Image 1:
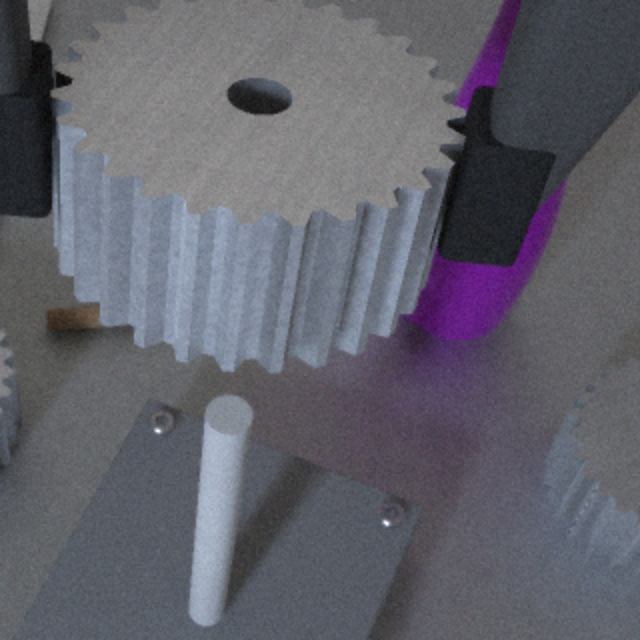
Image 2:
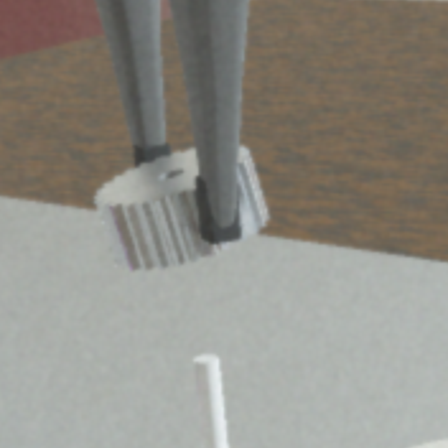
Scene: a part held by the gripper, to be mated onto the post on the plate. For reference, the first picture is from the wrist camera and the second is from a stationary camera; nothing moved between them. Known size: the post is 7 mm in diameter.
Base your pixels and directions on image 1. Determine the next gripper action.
Tilt the part's rear end 11° to the near side, pivoting on its bottom. Move the part 1 mm right and 1 mm to the near side. Then guide it straight on.
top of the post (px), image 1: (229, 414)
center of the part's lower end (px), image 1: (241, 243)
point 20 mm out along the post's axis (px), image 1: (239, 330)
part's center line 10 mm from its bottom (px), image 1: (250, 172)
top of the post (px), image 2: (205, 358)
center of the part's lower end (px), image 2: (191, 238)
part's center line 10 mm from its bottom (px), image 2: (181, 206)
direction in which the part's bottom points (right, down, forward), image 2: [0.29, 0.93, 0.23]
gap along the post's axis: 36 mm
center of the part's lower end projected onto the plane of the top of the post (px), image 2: (204, 359)
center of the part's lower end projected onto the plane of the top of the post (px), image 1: (223, 410)

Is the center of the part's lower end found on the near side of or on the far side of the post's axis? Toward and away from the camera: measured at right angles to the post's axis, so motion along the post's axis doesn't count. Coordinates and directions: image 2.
near side

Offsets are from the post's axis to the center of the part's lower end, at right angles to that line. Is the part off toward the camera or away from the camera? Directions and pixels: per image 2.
toward the camera
